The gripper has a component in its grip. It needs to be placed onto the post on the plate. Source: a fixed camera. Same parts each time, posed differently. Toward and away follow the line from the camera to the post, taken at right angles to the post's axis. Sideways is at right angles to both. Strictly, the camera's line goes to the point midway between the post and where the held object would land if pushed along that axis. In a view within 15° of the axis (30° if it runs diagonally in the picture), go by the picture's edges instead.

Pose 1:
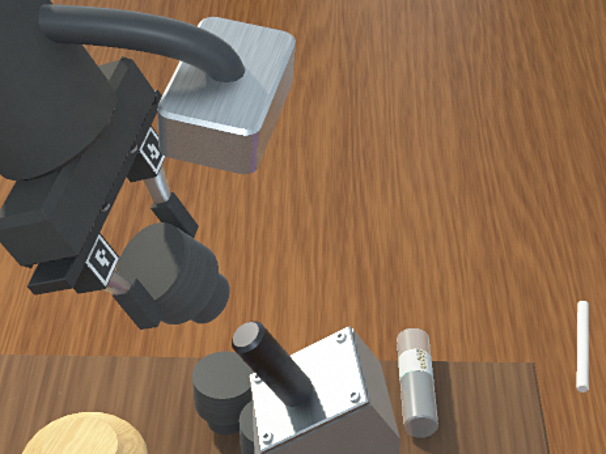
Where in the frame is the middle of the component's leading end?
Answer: x=208, y=298
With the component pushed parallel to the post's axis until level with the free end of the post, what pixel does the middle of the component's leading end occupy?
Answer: x=242, y=336

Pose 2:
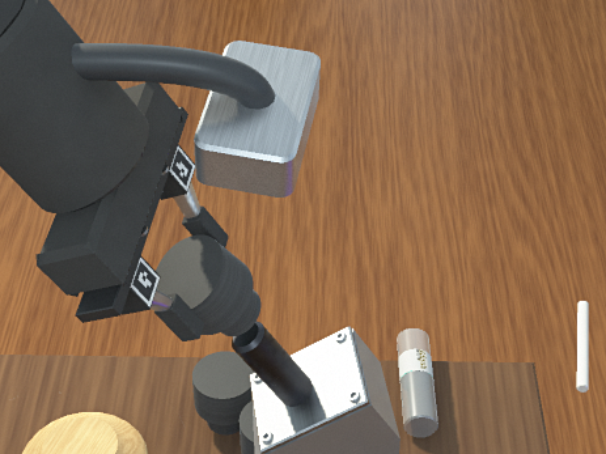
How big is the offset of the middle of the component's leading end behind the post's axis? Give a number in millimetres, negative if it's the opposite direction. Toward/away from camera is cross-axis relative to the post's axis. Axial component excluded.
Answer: 3
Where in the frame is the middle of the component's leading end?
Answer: x=238, y=312
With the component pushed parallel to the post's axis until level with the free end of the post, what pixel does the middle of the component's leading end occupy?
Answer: x=249, y=324
